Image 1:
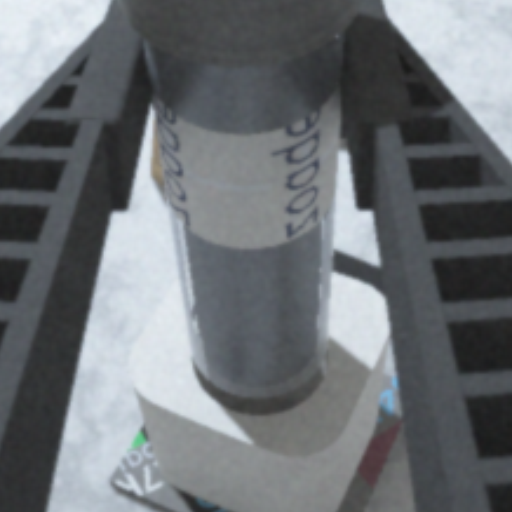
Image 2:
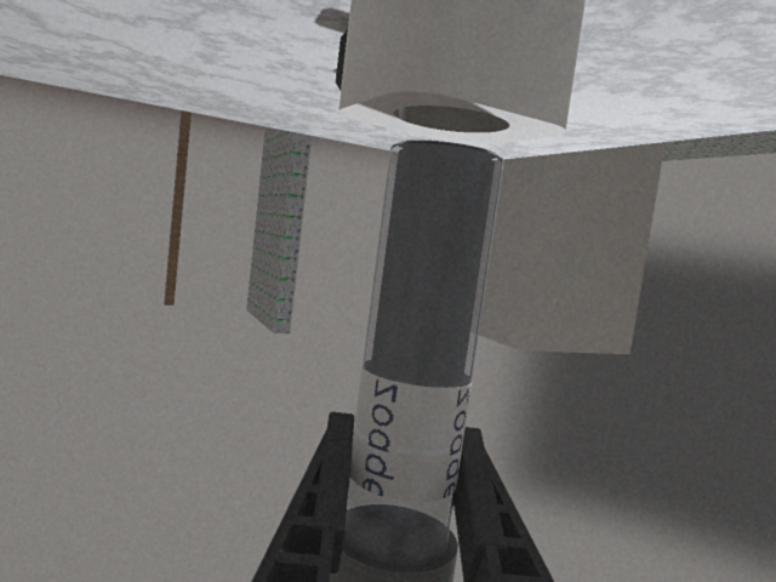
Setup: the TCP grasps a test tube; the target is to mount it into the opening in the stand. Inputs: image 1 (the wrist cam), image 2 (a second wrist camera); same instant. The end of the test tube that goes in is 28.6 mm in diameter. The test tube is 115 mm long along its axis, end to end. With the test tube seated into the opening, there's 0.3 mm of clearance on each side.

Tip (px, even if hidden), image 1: [258, 339]
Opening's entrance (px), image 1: [260, 356]
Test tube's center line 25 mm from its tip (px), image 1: [255, 278]
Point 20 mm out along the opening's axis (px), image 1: [257, 310]
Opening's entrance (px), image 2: [451, 120]
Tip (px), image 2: [447, 150]
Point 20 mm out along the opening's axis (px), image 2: [440, 200]
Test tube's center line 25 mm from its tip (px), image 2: [433, 249]
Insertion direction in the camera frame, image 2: [0.12, -0.99, -0.10]
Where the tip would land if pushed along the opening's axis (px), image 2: [451, 120]
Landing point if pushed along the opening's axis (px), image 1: [259, 355]

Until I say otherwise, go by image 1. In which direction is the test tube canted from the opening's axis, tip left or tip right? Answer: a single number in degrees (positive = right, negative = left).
0
